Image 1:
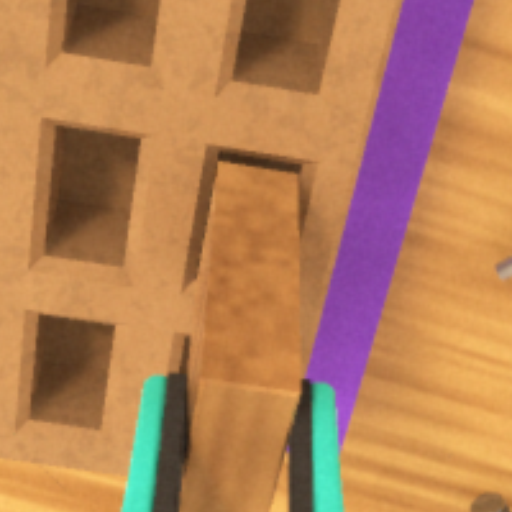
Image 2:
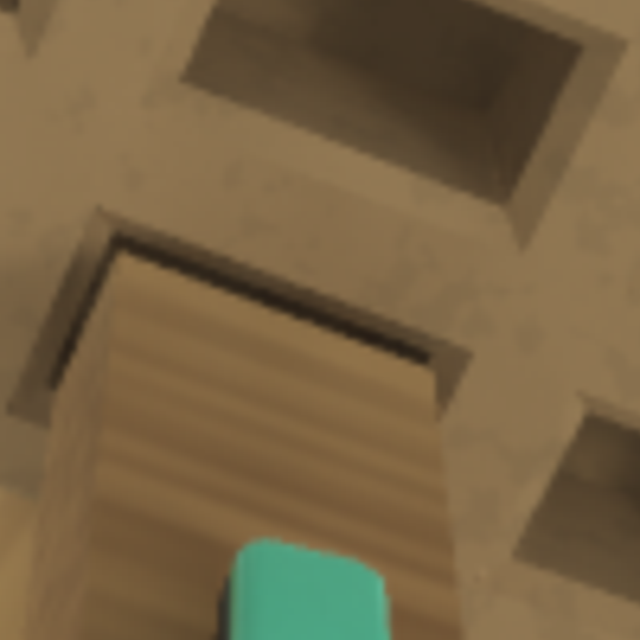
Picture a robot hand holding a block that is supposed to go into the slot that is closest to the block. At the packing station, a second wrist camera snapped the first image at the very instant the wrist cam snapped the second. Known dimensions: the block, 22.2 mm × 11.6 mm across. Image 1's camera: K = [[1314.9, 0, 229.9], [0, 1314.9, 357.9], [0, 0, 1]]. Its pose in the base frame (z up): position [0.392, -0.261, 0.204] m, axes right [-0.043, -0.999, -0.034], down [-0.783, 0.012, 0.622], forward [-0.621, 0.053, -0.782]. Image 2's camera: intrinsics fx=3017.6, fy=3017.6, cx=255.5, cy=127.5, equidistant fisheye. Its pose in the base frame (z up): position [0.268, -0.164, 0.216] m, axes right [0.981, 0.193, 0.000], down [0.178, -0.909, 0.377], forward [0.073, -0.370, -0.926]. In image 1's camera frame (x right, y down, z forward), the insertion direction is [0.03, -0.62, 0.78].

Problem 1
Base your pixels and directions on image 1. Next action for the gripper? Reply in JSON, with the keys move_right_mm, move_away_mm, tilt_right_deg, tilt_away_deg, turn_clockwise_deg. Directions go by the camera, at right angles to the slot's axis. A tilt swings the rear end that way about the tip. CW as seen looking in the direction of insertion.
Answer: {"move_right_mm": 0.3, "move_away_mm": 0.2, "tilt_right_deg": 0, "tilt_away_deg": 0, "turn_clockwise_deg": 0}
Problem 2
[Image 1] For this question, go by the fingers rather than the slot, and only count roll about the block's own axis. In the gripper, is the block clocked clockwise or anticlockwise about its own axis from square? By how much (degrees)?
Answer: clockwise, 7.6°
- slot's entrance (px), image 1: [247, 230]
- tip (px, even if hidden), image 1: [245, 230]
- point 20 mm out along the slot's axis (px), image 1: [243, 310]
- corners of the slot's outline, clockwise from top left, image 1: [218, 158], [302, 171], [273, 298], [194, 286]
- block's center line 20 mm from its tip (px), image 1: [241, 309]
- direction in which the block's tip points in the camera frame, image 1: [0.03, -0.62, 0.78]
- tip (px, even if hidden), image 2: [242, 381]
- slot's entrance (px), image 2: [238, 383]
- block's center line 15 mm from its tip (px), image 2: [241, 492]
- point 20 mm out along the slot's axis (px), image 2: [236, 534]
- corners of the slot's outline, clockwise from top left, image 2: [111, 243], [435, 366], [359, 517], [42, 399]
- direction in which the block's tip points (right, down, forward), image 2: [0.00, -0.38, 0.93]
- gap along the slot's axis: 0 mm
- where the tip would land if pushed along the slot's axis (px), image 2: [242, 380]
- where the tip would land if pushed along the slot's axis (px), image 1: [245, 229]
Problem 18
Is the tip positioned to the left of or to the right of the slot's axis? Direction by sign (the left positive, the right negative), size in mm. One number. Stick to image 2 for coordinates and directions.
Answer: 0
